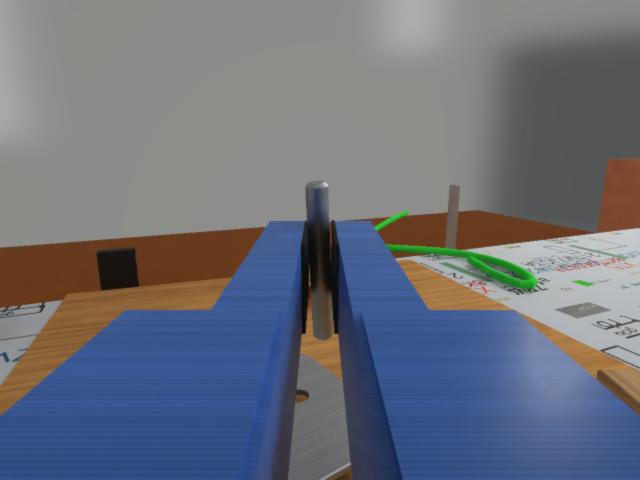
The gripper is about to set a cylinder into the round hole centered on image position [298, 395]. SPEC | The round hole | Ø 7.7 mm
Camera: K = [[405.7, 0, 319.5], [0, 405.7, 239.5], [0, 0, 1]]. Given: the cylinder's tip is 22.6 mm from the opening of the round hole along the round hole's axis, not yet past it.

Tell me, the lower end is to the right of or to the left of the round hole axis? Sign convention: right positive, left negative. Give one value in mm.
8.8
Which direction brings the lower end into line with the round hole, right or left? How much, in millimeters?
left, 8.8 mm
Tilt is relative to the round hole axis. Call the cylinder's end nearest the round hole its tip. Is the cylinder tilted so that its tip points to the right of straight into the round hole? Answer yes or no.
yes
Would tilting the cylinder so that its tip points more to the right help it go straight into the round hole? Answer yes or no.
no
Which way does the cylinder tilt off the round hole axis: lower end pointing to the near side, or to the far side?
far side
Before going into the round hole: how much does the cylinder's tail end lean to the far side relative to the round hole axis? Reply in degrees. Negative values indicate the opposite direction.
-7
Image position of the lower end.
(323,336)
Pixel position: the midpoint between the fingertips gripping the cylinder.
(319,256)
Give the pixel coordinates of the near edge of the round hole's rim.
(298,402)
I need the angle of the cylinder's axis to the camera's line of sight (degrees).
57°
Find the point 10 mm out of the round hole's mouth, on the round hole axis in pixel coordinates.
(298,370)
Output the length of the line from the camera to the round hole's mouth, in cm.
15.4 cm
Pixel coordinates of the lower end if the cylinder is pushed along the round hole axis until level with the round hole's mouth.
(323,394)
